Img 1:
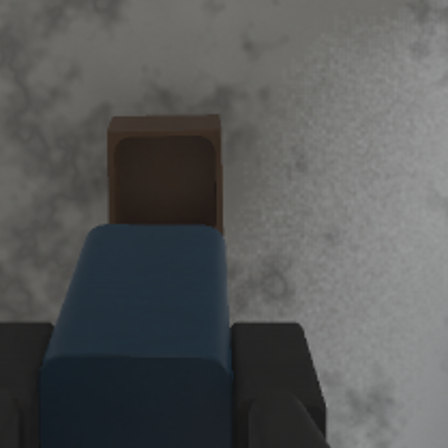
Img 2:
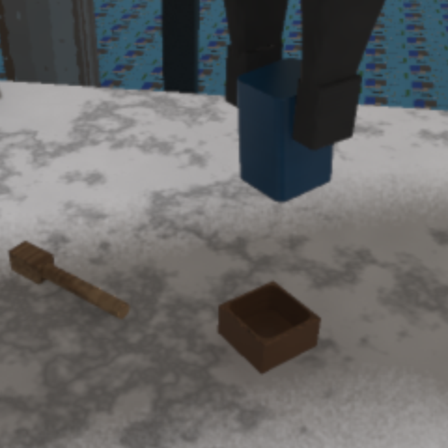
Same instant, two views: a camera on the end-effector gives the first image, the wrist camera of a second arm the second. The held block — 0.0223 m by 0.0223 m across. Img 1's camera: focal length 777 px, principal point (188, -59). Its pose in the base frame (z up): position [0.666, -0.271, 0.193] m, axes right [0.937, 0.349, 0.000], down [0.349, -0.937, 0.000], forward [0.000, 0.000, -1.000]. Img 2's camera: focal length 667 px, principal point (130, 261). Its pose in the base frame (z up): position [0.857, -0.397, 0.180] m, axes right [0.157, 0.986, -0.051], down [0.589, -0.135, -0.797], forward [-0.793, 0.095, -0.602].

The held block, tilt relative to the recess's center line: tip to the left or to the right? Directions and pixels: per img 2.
right

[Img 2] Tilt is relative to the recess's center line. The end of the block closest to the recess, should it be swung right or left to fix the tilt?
It should be swung left.

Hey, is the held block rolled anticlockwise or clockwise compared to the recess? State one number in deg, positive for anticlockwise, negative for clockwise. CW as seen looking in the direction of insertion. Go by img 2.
-1

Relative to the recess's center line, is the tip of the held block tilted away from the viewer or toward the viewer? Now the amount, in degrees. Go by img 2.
away, 2°

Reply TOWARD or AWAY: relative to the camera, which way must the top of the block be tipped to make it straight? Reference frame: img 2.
AWAY

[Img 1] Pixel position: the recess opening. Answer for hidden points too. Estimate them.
(165, 187)

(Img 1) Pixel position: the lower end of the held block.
(155, 292)

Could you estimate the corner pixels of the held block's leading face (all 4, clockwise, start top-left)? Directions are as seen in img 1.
(84, 223), (225, 224), (225, 361), (85, 359)

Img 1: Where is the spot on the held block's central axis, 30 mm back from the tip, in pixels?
(138, 424)

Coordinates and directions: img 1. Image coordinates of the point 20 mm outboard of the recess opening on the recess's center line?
(162, 218)

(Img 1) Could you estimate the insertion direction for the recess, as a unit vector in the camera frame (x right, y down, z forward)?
[0.00, 0.00, 1.00]

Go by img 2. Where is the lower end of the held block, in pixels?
(284, 177)

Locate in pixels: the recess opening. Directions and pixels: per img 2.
(269, 310)

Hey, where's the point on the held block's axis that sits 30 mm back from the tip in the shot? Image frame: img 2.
(286, 89)

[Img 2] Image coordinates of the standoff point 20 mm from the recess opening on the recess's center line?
(273, 268)

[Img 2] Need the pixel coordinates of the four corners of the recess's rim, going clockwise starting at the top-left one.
(224, 305), (273, 283), (315, 316), (264, 341)

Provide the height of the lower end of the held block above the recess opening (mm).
56.1 mm

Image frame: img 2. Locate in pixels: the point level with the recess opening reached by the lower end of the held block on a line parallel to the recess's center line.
(271, 309)

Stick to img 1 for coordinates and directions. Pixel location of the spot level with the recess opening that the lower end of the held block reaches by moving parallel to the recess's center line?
(165, 182)
